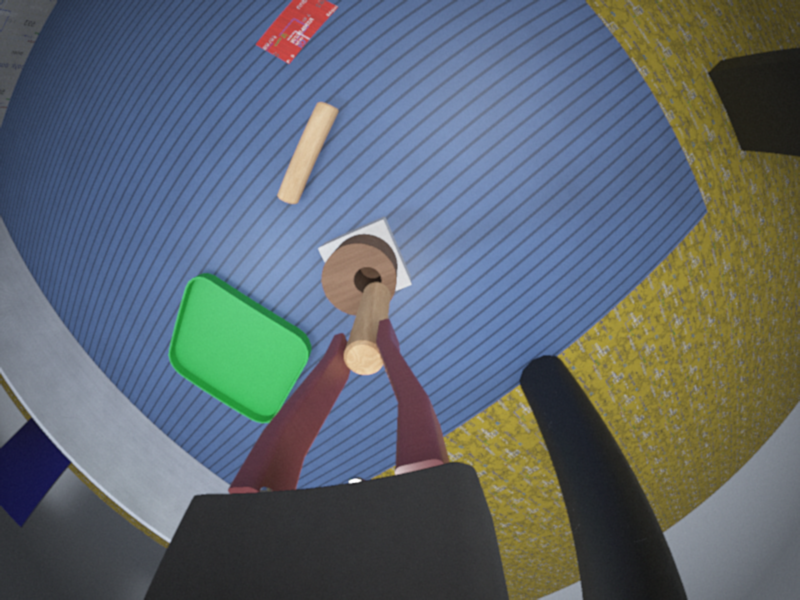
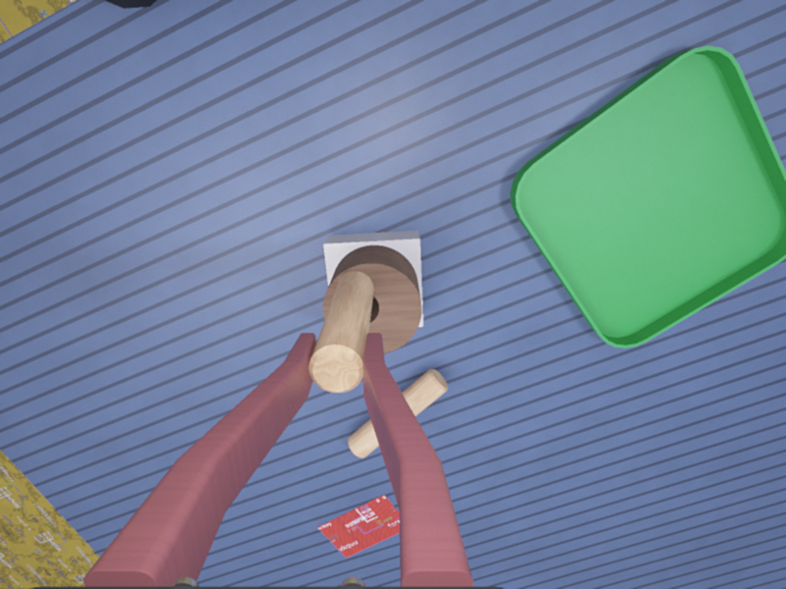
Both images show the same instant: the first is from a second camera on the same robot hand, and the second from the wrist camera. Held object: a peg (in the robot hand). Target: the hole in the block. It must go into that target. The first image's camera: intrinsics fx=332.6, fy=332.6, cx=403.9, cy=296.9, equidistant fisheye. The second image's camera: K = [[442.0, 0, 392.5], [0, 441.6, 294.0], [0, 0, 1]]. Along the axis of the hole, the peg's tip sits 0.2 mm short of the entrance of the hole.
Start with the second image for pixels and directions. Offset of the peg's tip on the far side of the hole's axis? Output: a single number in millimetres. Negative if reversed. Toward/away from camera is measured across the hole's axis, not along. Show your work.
The second image: tip at (355, 287), hole at (361, 308)
The first image: tip at (376, 294), hole at (367, 280)
Let g be the gap along the axis, d the offset away from the second image's camera, and s the offset to the right in the second image
s ≈ -6.3 mm
In the second image it looks -13.1 mm out along the axis: 0.39 g + 0.92 d + 0.02 s = -13.1
In the first image it looks 9.3 mm out along the axis: 0.33 g - 0.84 d + 0.43 s = 9.3
Solving: g = 0.2 mm, d = -14.2 mm
=> -14.2
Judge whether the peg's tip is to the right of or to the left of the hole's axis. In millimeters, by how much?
left, 6.3 mm
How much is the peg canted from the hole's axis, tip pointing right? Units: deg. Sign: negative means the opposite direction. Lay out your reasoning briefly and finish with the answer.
Tip at (355, 287)
50 mm back along its center line: (348, 317)
If it were straight, that would be at (348, 317)
The difference has a component of 0.1 px left
At about 1.77 px/mm, that's 0.1 / 1.77 = 0.1 mm
Its rear end leans asin(0.1 / 50) = 0° that way
=> 0
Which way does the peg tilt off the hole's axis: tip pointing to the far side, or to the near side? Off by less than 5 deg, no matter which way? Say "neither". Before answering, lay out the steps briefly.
If it were straight, the peg would be seen about 21° from end-on
It's seen about 20° from end-on
Its rear end leans 21 - 20 = 1° to the near side, so its tip points to the far side
=> neither
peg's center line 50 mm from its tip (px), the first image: (372, 318)
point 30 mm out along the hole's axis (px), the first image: (363, 292)
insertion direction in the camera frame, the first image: [0.00, -0.36, 0.93]
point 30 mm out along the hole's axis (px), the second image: (357, 326)
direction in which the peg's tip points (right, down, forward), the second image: [0.00, -0.35, 0.94]
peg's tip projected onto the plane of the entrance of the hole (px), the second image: (355, 287)
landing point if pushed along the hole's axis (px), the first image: (376, 294)
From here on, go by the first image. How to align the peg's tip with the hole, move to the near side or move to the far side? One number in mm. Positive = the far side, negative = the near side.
-10.5
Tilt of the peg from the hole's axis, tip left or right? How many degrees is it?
0 deg
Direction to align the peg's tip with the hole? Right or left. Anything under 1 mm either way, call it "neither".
left
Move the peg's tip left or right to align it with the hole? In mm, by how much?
left, 11.4 mm
